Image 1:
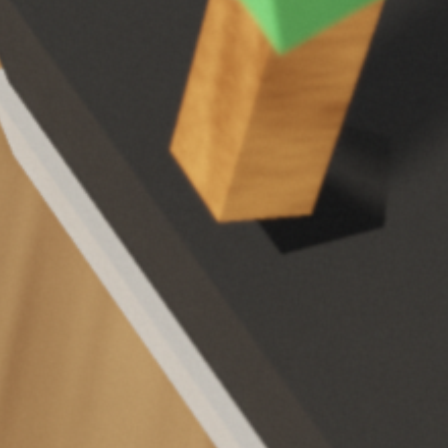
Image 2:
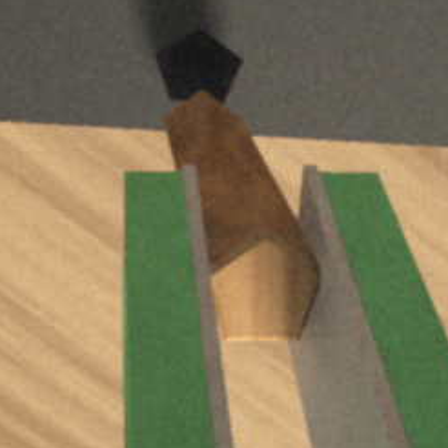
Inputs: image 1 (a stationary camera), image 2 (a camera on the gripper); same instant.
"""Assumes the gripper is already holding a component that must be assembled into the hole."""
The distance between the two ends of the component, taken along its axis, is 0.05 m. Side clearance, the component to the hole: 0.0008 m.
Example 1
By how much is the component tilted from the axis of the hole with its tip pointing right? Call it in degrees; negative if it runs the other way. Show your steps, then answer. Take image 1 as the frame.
Tip at (248, 169)
10 mm back along its center line: (273, 88)
If it were straight, that would be at (228, 94)
The difference has a component of 45.0 px right
At about 14.13 px/mm, that's 45.0 / 14.13 = 3.2 mm
Its tail end leans asin(3.2 / 10) = 19° that way, so its tip points left
=> -19
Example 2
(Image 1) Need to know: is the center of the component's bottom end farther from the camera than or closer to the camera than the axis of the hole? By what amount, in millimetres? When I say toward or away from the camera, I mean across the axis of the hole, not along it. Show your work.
Image 1: tip at (248, 169), hole at (316, 181)
Image 2: tip at (200, 128), hole at (198, 69)
Let g be the gap along the axis, d the offset away from image 1's camera, and s the offset to the right in image 1
s ≈ -4.7 mm
In image 1 it looks 2.0 mm out along the axis: 0.54 g + 0.84 d + 0.02 s = 2.0
In image 2 it looks 8.4 mm out along the axis: 0.51 g - 0.3 d - 0.81 s = 8.4
Solving: g = 7.6 mm, d = -2.4 mm
=> closer, 2.4 mm
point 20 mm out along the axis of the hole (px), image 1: (281, 33)
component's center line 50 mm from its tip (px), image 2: (264, 293)
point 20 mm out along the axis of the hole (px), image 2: (196, 149)
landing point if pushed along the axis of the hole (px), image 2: (201, 100)
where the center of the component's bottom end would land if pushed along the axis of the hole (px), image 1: (263, 221)
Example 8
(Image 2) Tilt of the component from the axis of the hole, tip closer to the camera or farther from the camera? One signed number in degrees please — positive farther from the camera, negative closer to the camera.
+17
